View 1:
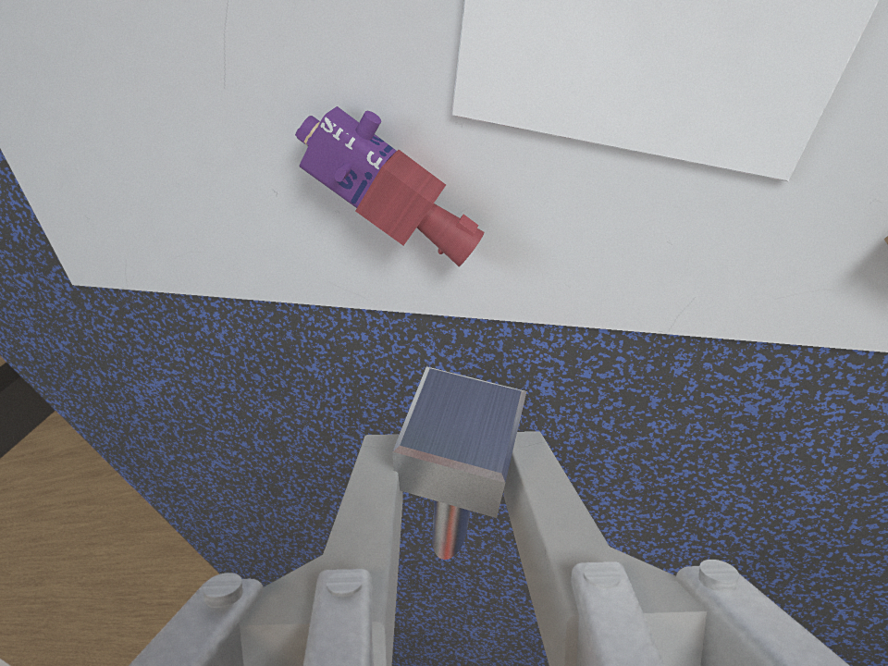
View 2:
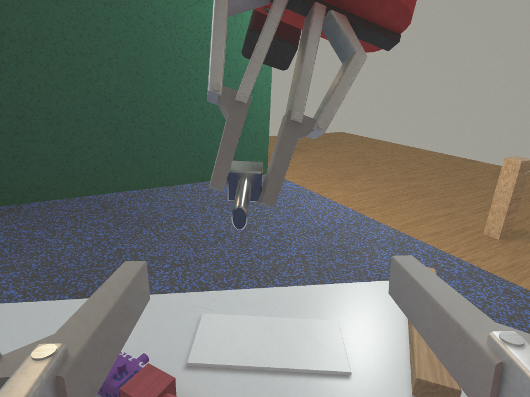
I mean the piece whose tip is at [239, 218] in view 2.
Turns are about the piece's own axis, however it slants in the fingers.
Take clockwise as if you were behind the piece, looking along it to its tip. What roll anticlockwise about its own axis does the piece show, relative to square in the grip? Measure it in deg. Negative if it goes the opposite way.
-18
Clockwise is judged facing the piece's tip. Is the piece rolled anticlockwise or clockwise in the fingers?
Anticlockwise
